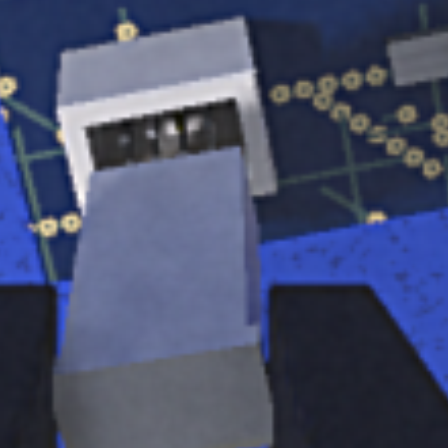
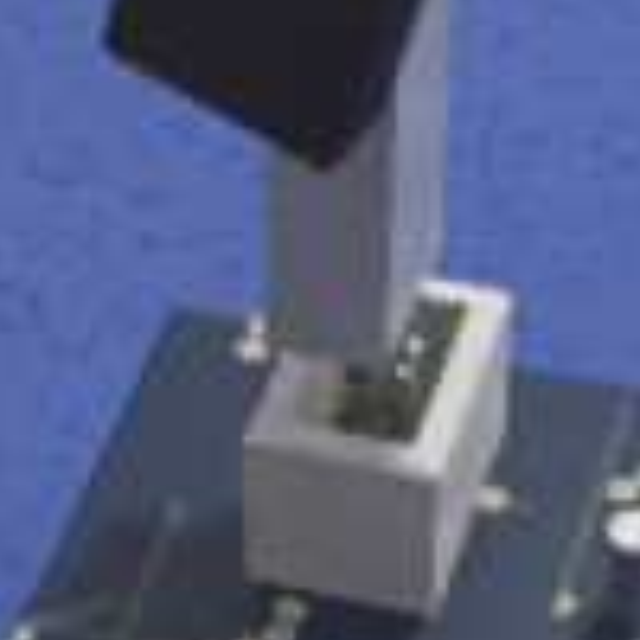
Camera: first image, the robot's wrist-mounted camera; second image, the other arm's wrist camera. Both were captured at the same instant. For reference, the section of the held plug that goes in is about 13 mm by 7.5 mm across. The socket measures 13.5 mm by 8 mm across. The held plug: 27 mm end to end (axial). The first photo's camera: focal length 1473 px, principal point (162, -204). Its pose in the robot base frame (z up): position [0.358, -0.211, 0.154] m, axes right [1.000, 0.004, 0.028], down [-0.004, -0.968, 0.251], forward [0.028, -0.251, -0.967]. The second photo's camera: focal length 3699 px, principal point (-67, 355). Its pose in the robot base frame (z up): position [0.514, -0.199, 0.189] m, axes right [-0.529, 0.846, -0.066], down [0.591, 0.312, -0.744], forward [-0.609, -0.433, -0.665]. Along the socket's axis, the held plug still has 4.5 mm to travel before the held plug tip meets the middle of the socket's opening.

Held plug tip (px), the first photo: (174, 196)
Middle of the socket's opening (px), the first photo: (168, 152)
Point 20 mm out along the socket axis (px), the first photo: (177, 283)
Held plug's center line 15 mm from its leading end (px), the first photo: (168, 302)
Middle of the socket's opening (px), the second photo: (379, 361)
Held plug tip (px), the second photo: (353, 300)
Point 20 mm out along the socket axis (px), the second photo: (384, 103)
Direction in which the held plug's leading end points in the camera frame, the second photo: [0.05, 0.78, 0.62]
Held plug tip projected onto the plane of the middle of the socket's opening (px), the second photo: (352, 356)
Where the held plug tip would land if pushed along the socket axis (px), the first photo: (172, 170)
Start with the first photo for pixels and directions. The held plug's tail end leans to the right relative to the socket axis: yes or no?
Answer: No
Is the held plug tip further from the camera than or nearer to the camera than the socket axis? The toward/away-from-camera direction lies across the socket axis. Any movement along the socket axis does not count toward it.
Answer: Further
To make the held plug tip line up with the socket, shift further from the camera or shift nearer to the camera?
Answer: Nearer
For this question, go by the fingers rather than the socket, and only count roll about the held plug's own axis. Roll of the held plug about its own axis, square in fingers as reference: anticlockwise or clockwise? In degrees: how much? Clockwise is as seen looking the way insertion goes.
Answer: Anticlockwise, 12°
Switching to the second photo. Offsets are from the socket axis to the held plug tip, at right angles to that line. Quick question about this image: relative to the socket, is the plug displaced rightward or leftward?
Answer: It's displaced leftward.
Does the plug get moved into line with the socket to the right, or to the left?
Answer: right
